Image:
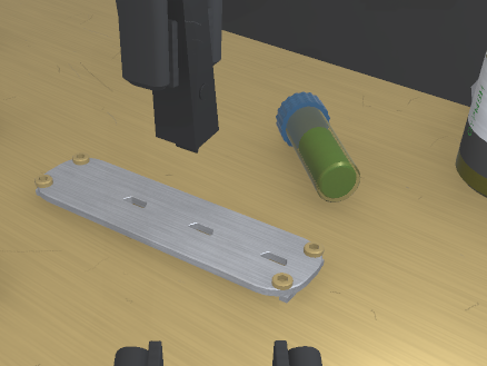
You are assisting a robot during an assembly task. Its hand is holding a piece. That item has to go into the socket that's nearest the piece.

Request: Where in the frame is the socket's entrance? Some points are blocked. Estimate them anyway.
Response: (202, 228)

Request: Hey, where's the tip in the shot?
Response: (188, 148)

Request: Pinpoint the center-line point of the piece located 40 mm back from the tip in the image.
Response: (178, 23)

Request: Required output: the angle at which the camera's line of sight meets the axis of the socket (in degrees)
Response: 55.6°

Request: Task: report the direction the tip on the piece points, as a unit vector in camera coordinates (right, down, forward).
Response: [0.05, 0.64, 0.76]

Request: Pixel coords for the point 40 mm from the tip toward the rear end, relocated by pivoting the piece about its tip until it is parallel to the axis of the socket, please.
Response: (186, 18)

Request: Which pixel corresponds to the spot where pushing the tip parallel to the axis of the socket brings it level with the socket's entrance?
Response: (190, 223)

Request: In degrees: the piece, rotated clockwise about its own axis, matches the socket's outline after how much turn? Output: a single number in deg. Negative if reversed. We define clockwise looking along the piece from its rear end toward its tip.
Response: 1.1

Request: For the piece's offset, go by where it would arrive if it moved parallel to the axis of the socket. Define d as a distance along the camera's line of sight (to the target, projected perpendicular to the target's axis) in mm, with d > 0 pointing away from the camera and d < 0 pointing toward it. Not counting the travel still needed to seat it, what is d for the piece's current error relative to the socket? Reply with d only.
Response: 3.4

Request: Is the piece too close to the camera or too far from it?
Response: Too far

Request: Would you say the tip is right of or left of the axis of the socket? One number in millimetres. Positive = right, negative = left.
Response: -4.2

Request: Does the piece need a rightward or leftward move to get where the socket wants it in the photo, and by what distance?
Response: Rightward, 4.2 mm

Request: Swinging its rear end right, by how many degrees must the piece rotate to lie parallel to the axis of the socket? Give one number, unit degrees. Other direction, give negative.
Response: 3.2

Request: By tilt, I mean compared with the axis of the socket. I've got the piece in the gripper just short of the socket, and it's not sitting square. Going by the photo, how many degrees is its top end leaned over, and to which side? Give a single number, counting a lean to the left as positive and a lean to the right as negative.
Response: 3.2°

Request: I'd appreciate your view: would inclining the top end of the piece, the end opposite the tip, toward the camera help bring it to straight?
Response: No

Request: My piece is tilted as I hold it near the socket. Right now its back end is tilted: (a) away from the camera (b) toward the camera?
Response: b
